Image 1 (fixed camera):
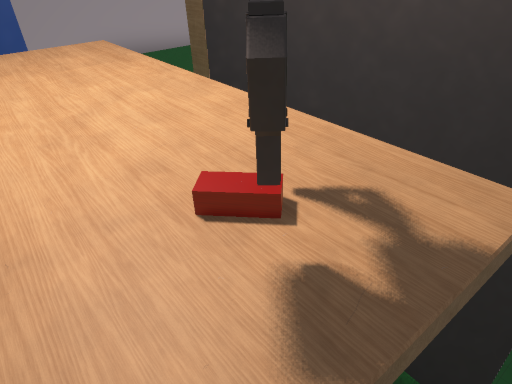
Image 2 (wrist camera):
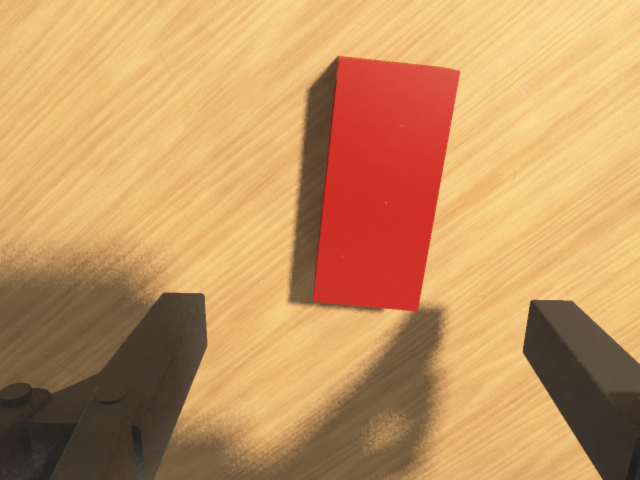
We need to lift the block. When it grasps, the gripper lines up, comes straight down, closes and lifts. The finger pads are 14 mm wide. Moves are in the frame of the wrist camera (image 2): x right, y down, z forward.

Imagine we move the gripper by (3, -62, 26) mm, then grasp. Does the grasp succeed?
Yes
